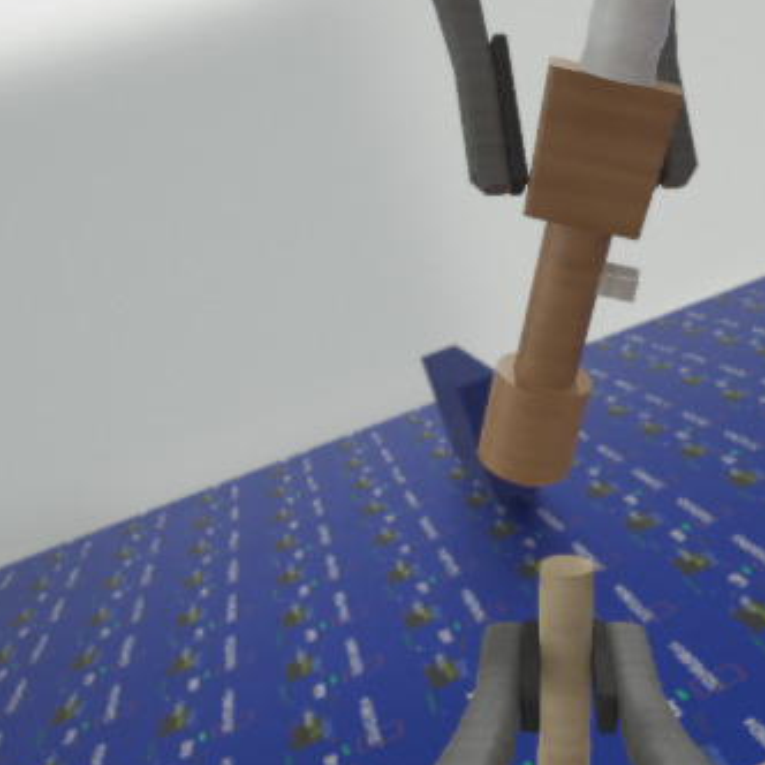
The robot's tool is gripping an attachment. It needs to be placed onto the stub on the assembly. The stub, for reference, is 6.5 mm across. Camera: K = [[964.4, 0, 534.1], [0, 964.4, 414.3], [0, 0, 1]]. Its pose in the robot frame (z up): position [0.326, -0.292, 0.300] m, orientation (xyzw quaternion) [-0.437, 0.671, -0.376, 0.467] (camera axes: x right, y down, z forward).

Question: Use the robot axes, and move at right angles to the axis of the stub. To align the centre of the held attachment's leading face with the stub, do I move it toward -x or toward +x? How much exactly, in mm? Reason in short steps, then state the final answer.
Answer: Move to the right ≈ 5.9 mm, along [-0.19, -0.93, -0.30]
Move further from the camera ≈ -33.5 mm, along [0.98, -0.18, -0.06]
x: 5.9 × -0.19 + -33.5 × 0.98 = -34.0 mm
Answer: 34.0 mm -x
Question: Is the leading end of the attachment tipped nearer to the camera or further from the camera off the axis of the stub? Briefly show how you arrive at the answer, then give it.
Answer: If it were straight, the attachment would be seen about 73° from end-on
It's seen about 60° from end-on
Its tail end leans 73 - 60 = 13° nearer to the camera, so its leading end points further from the camera
Answer: further
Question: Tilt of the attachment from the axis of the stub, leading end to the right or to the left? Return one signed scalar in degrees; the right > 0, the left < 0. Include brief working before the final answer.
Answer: Leading end at x=523, y=460
50 mm back along its center line: x=601, y=137
If it were straight, that would be at x=524, y=121
The difference has a component of 75.1 px to the right
At about 7.39 px/mm, that's 75.1 / 7.39 = 10.2 mm
Its tail end leans asin(10.2 / 50) = 12° that way, so its leading end points to the left
Answer: -12
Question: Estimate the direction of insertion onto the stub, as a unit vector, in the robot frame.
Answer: [0.00, 0.31, -0.95]
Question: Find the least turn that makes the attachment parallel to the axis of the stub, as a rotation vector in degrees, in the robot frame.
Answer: [-9, 15, 5]
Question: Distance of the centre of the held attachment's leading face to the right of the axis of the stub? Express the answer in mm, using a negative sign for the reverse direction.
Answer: -5.9
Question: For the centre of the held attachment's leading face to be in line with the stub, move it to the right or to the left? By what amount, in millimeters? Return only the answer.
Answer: 5.9 mm right
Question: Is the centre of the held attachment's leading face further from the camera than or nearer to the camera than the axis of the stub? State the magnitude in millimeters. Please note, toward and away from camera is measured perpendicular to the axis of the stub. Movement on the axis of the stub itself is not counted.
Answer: 33.5 mm further
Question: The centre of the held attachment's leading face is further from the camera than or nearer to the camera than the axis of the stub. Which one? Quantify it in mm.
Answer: 33.5 mm further
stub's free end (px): x=566, y=565
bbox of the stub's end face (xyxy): [540, 555, 593, 576]
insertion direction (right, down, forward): [-0.01, 0.97, 0.24]
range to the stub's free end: 11.8 cm
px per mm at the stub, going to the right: 8.3
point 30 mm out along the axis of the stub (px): x=570, y=318
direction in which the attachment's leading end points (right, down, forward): [-0.21, 0.86, 0.46]
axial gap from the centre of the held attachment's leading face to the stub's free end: 3.0 mm
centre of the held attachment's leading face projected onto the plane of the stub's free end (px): x=523, y=479
